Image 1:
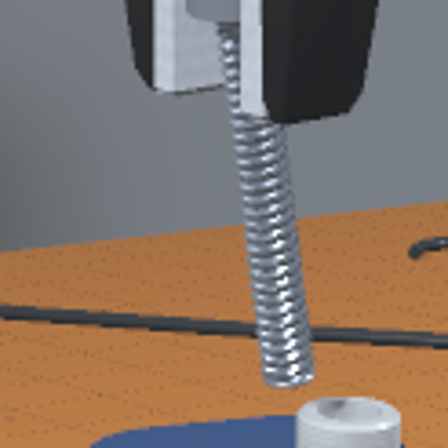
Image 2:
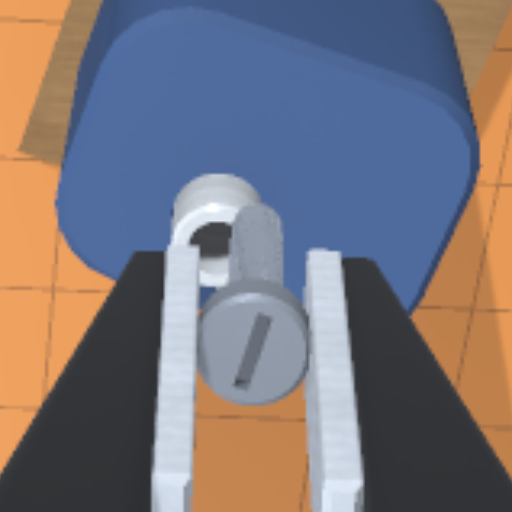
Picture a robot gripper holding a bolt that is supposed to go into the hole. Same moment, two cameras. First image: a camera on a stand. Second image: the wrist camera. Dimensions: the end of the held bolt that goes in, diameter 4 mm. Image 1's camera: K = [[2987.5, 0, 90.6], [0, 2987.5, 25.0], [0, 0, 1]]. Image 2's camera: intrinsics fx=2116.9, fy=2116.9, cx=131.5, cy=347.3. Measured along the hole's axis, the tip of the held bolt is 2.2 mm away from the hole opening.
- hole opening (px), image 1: (349, 410)
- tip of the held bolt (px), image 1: (289, 377)
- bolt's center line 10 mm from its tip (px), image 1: (272, 250)
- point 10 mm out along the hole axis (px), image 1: (353, 275)
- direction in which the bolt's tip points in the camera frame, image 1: [0.14, 0.94, 0.32]
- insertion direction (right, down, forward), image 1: [-0.01, 0.98, 0.18]
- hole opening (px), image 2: (217, 248)
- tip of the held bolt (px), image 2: (257, 226)
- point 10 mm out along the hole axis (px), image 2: (216, 307)
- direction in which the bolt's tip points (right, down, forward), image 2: [0.06, -0.30, 0.95]
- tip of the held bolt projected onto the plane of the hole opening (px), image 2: (257, 214)
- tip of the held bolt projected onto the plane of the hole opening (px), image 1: (288, 407)
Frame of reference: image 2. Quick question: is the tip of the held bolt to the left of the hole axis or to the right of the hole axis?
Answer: right
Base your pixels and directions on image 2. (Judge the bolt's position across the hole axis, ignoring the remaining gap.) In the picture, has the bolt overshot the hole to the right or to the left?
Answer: It has overshot to the right.
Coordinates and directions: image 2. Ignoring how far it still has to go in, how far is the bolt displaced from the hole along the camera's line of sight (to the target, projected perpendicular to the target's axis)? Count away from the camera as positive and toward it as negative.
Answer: -3.1 mm
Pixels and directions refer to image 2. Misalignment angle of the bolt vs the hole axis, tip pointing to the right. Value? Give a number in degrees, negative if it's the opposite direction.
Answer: +1
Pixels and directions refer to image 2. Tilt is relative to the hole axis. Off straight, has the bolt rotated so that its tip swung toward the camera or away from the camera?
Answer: Away from the camera
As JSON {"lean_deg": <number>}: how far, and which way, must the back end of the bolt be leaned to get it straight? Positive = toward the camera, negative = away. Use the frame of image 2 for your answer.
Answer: {"lean_deg": -12}
